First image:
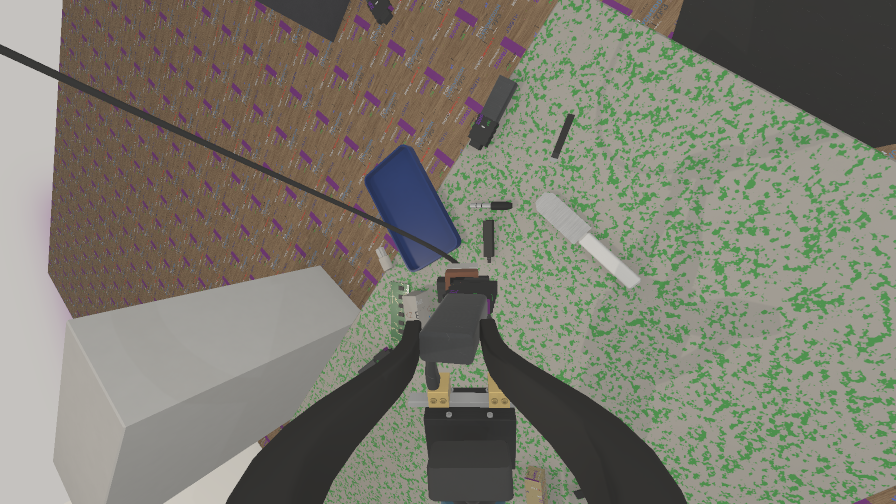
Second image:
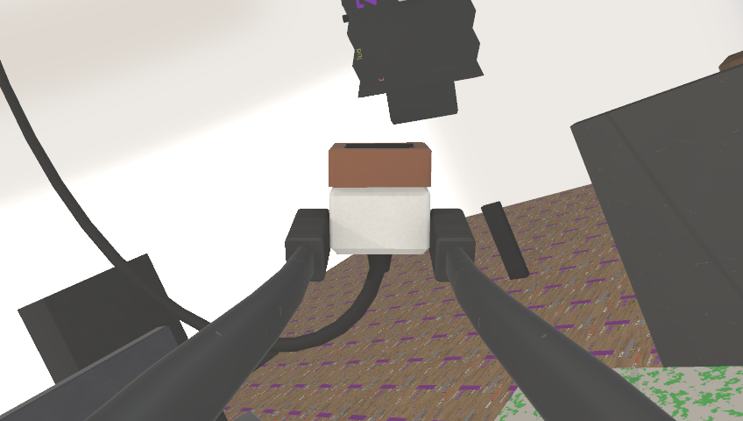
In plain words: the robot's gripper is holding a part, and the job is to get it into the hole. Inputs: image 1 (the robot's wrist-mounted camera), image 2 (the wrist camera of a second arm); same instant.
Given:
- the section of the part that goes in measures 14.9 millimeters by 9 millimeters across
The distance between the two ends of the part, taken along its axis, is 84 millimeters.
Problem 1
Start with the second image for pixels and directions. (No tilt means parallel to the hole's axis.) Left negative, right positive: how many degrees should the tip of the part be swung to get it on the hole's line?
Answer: -9°
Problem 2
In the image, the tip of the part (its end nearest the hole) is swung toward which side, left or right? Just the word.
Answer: right
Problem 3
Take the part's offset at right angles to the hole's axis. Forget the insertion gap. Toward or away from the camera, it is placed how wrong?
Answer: Too far away from the camera
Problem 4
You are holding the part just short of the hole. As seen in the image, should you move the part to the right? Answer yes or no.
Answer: No
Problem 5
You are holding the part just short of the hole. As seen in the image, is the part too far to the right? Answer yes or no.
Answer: Yes
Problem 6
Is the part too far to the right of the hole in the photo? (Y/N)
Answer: Y
